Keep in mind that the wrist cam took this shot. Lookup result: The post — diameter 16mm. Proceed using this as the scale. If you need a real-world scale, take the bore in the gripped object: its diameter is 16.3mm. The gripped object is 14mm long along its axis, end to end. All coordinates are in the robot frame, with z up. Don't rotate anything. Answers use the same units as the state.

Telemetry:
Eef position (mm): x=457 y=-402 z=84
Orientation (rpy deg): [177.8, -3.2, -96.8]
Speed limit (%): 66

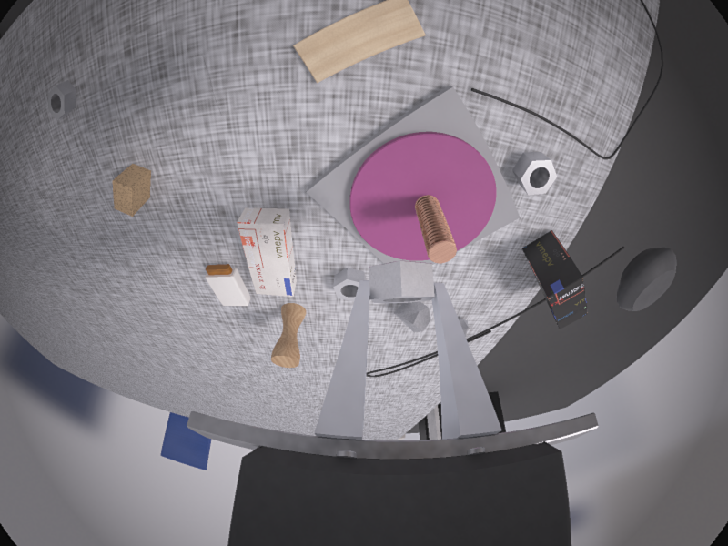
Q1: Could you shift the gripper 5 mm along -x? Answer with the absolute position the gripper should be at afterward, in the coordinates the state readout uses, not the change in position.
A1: x=452 y=-402 z=84
